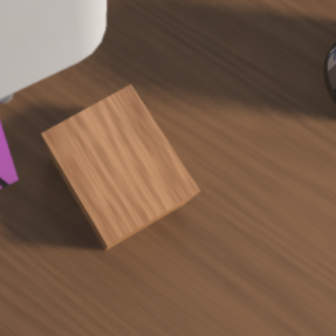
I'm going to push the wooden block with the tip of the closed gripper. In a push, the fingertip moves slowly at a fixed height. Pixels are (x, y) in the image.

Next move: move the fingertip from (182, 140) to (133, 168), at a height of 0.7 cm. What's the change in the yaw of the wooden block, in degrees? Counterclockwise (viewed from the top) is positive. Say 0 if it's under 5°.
0
